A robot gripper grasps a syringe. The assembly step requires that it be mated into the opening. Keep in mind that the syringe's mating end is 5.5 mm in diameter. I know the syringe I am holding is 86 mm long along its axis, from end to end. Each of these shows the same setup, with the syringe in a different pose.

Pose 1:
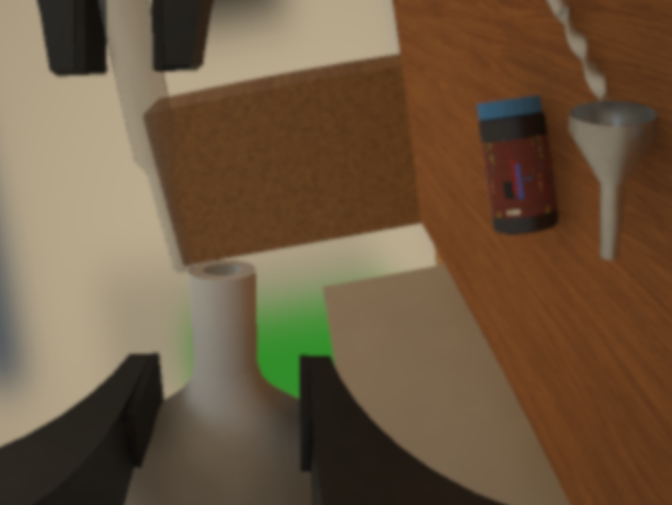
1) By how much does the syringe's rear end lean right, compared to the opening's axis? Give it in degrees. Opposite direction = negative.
-10

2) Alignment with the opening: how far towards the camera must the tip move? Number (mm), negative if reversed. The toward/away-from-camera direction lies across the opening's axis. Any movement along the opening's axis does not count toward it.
-3.9
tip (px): [184, 267]
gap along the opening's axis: 2.0 mm

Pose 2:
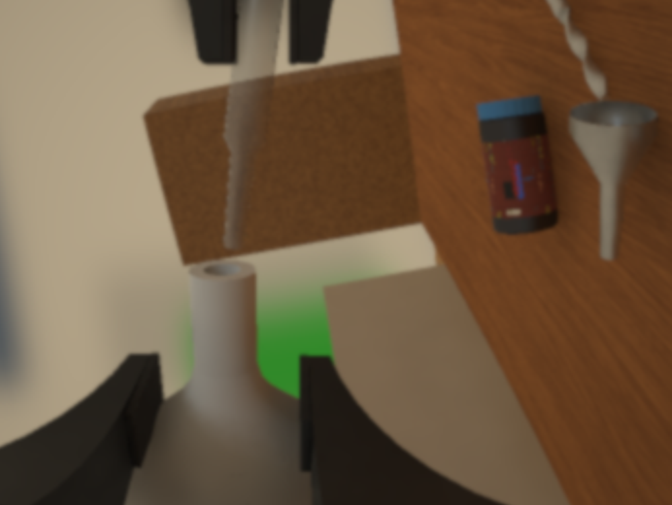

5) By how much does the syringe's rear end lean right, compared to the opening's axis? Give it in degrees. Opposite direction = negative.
7

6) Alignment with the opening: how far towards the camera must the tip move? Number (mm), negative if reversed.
7.9
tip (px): [233, 246]
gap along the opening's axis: 2.8 mm

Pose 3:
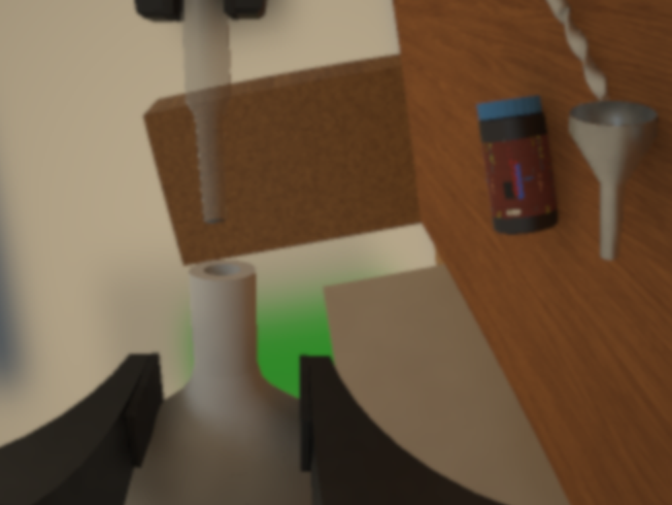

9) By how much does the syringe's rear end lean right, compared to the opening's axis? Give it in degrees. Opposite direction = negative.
-2

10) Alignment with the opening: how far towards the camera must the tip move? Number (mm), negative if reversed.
-4.4
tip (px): [215, 220]
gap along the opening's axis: 11.6 mm

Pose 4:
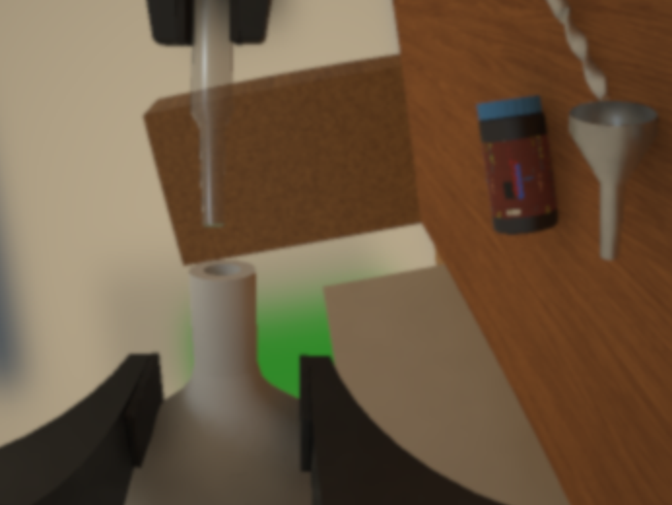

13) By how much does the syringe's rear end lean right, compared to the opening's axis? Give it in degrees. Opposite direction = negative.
1

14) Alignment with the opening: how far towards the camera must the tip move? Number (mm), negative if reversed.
-1.1
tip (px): [213, 225]
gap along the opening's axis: 9.9 mm
